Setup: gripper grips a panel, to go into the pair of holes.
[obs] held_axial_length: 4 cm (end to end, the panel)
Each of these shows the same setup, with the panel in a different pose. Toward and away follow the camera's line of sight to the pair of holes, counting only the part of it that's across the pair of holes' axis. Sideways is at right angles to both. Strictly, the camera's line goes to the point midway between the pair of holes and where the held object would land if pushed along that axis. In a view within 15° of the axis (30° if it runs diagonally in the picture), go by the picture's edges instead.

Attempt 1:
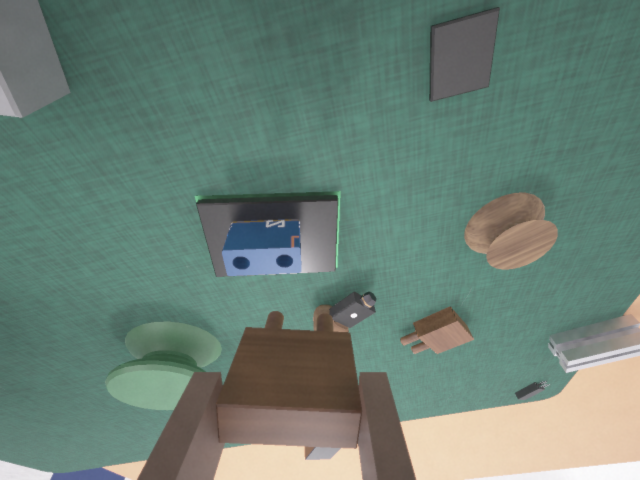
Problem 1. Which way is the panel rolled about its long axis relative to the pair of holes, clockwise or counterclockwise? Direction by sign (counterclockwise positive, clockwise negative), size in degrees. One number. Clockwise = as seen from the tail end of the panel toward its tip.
-4.1
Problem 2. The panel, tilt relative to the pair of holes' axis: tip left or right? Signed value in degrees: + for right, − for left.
+5.6
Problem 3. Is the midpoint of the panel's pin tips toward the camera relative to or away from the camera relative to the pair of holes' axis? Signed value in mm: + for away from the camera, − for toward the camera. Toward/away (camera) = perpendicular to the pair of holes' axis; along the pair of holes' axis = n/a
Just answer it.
+5.1
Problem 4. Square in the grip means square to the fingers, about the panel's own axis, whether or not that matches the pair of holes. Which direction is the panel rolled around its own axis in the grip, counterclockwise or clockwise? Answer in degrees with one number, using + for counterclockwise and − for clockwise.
-3.5
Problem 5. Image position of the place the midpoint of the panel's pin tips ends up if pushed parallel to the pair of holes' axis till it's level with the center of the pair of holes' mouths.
(299, 273)
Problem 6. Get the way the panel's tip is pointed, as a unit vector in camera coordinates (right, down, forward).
[0.00, -0.33, 0.94]

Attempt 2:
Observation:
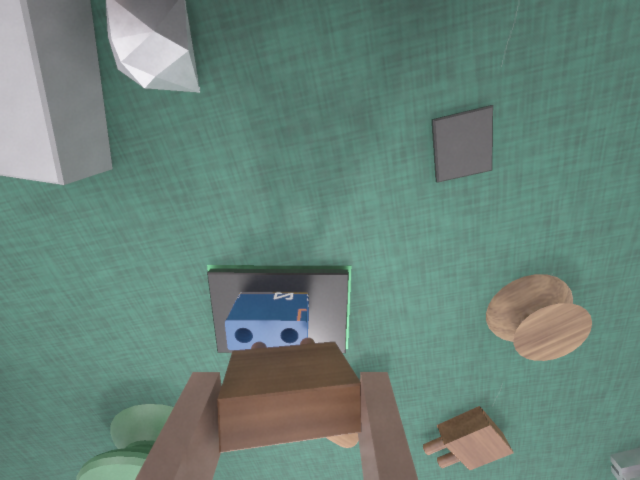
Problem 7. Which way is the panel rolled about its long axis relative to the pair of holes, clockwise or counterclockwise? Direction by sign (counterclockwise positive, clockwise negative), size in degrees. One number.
+0.2
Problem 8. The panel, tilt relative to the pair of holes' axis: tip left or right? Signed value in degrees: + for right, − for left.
-5.5
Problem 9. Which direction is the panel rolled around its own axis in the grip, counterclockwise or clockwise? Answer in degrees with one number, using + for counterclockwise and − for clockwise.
+1.5
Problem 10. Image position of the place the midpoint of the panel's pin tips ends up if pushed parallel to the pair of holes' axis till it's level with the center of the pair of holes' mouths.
(285, 336)
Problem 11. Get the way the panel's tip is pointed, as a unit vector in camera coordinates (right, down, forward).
[-0.17, -0.02, 0.99]

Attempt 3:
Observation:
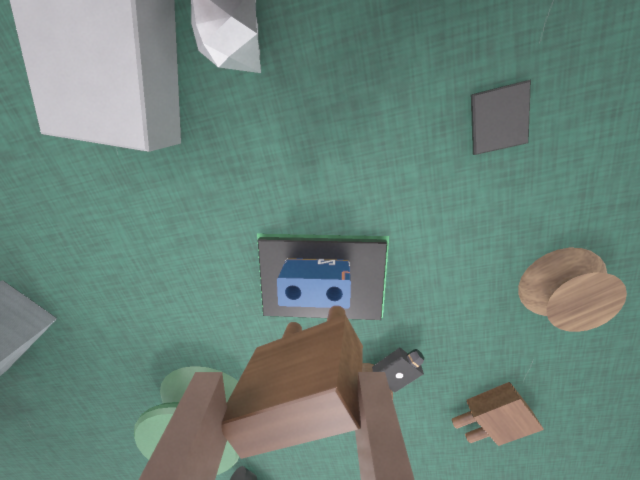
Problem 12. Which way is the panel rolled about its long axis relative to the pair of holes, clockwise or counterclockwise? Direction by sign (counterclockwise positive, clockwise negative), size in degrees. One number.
+27.9
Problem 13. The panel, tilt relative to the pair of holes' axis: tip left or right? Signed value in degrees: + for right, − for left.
+5.0
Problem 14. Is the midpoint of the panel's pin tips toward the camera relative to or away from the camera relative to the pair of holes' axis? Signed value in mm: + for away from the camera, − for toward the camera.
-0.7
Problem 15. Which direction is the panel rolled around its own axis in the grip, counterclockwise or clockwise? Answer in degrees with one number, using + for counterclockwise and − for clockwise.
+27.9
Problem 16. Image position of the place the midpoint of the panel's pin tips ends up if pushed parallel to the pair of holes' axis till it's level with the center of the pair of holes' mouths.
(319, 292)
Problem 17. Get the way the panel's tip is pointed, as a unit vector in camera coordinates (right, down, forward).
[0.15, -0.31, 0.94]

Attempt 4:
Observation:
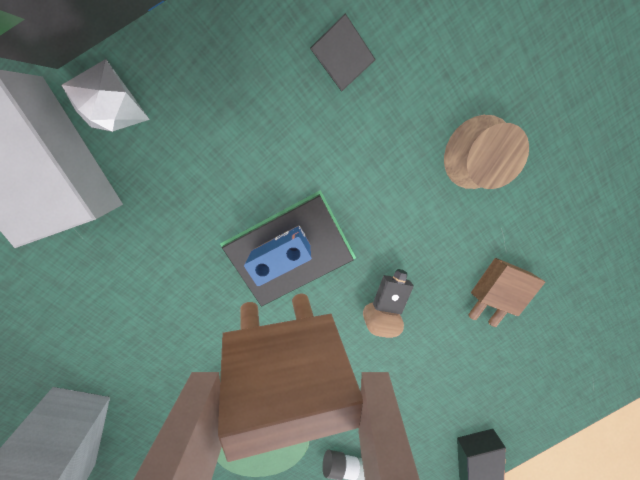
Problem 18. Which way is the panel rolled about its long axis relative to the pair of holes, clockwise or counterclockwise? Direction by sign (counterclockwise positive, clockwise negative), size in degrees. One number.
-25.7
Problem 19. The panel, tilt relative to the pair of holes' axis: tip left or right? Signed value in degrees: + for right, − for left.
-13.5
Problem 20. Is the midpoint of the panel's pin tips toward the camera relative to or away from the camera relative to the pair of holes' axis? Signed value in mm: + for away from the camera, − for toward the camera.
-2.9
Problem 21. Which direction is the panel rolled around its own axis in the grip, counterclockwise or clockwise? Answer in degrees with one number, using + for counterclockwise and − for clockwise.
-0.2
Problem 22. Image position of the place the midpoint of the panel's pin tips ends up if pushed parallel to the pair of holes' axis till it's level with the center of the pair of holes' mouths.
(283, 257)
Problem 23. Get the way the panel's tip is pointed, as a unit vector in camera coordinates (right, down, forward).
[-0.24, -0.51, 0.82]

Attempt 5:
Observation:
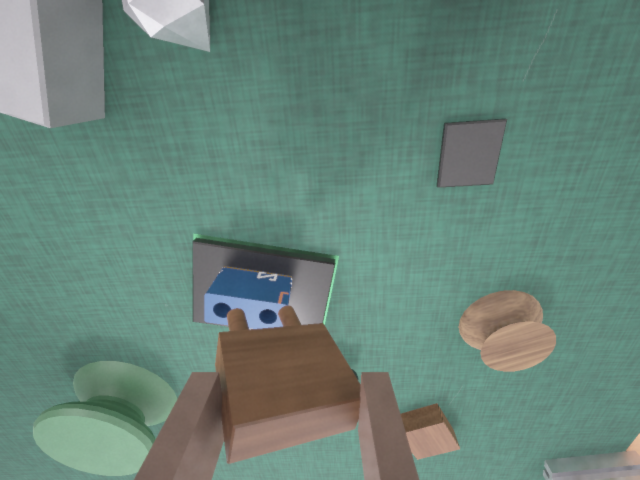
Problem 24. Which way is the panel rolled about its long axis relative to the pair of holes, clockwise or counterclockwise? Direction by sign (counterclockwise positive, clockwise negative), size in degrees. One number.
-3.4
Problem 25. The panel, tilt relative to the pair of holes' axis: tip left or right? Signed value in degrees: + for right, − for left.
-22.8
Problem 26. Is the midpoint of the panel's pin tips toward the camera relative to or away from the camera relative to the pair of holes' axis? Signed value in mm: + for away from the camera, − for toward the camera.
-8.7
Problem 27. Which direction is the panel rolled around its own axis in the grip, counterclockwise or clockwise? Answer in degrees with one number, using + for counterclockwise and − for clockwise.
-13.5
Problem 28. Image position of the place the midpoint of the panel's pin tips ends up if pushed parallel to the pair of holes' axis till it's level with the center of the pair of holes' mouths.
(265, 298)
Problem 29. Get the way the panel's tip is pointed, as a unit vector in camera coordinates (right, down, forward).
[-0.38, -0.42, 0.83]
